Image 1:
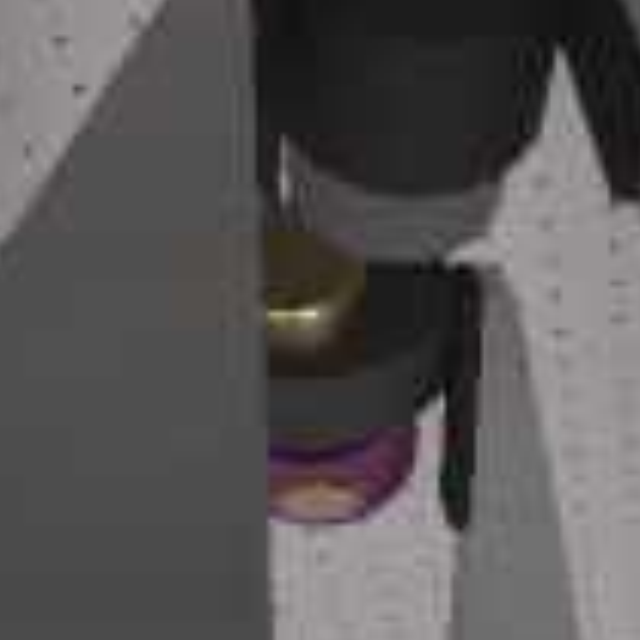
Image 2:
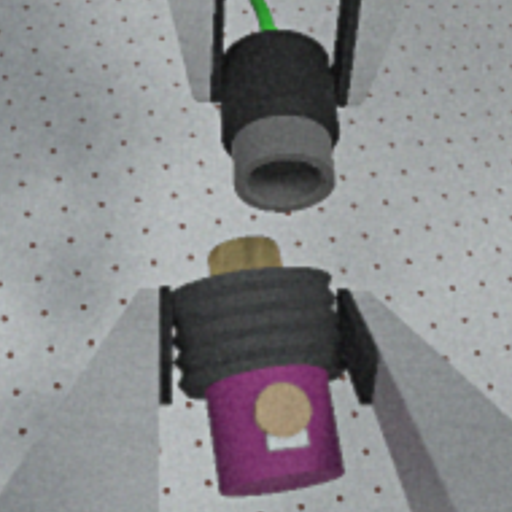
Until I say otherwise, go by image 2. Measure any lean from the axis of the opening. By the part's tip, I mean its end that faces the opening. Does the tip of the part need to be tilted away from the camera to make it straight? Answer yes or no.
yes

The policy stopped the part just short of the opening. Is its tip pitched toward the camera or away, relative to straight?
Its tip is pitched toward the camera.

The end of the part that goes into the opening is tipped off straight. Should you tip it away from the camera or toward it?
away

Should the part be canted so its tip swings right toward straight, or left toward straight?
Right

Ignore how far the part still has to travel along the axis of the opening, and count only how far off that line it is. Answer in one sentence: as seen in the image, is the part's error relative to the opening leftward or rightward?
Its error is leftward.
